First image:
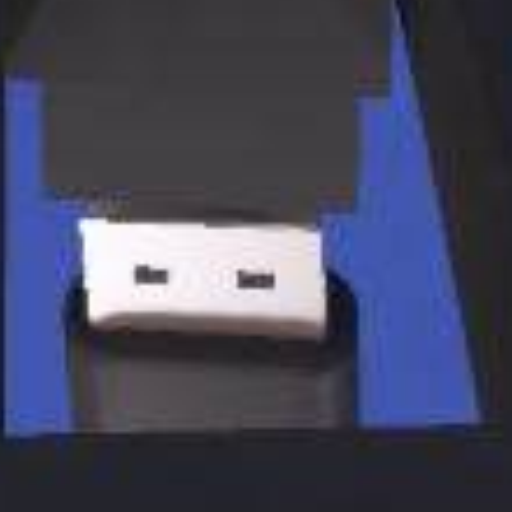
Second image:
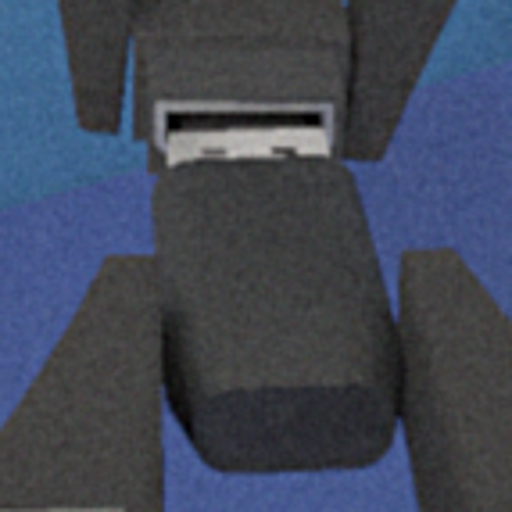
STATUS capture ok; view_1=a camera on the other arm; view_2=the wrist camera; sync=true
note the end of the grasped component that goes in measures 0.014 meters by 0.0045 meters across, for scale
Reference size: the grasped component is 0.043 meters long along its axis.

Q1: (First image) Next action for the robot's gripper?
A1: Tilt the grasped component's rear end 2° to the left, pivoting on its leading end. Then guide it straight in.
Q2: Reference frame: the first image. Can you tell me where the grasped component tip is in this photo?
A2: (203, 194)
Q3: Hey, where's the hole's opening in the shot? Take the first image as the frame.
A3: (203, 152)
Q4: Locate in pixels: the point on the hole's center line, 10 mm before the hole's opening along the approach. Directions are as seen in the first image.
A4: (204, 278)
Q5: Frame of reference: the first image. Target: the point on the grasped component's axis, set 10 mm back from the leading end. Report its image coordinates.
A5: (210, 318)
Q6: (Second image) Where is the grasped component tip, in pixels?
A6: (245, 151)
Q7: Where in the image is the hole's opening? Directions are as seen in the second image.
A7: (244, 135)
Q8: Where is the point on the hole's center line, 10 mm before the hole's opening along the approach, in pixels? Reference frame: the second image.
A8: (248, 187)
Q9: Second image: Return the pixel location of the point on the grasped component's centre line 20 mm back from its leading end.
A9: (265, 264)
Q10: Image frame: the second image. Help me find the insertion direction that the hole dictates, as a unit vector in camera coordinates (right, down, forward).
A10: [0.00, -0.37, 0.93]
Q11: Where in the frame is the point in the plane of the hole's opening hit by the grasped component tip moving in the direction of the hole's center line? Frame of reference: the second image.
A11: (243, 135)
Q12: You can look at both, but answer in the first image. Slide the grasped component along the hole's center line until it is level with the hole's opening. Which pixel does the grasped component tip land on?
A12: (202, 152)
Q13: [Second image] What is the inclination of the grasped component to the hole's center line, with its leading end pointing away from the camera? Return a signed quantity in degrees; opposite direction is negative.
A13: 0
